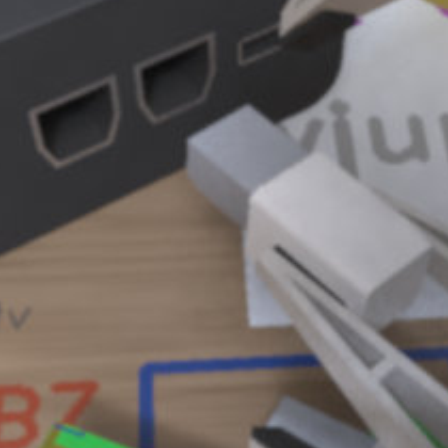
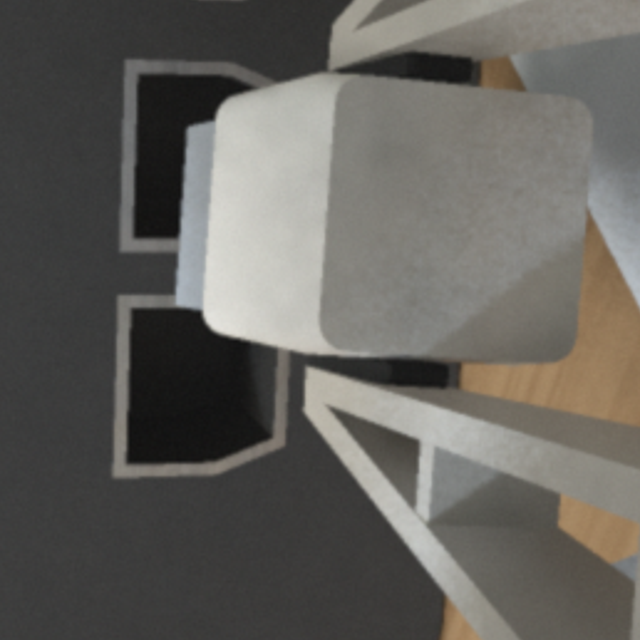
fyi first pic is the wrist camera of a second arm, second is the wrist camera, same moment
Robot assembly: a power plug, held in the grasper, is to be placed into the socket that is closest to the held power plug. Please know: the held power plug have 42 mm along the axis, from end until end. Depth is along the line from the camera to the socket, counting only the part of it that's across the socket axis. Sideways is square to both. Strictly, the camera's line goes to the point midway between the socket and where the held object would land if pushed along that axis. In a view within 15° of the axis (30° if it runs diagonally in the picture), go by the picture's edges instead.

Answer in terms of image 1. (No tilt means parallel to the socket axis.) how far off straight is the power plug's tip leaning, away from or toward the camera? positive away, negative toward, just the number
-4°

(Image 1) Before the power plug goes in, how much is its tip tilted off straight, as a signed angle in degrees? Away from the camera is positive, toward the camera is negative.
-4°

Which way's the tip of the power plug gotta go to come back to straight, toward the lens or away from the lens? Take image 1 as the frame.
Away

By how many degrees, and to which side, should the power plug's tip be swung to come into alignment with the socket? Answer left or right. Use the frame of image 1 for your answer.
8 degrees, right

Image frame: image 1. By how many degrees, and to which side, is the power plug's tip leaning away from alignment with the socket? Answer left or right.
8 degrees, left

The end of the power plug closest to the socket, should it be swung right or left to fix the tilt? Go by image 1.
It should be swung right.

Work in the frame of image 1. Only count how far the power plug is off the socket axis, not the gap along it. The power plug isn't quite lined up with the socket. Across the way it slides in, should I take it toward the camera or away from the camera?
away

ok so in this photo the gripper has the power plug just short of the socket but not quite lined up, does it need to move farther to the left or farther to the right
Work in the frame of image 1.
farther to the right

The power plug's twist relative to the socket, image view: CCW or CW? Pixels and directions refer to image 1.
CW
